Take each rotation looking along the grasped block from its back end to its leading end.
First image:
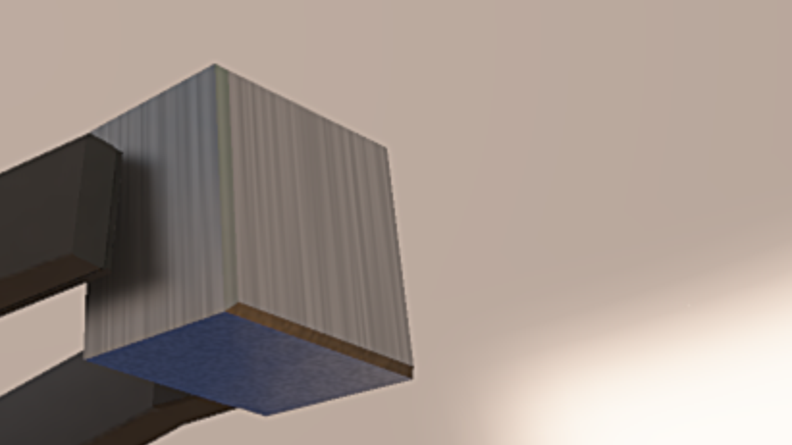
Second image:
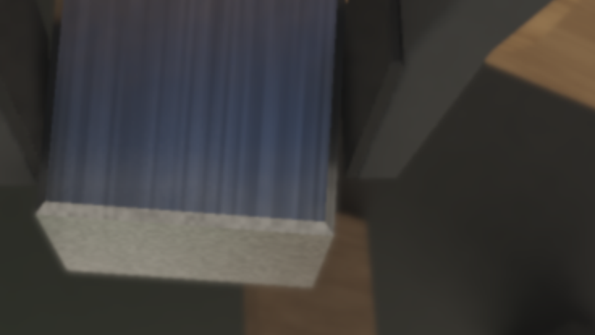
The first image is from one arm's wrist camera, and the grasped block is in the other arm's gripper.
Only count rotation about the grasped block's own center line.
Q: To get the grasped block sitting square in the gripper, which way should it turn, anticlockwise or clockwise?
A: Anticlockwise
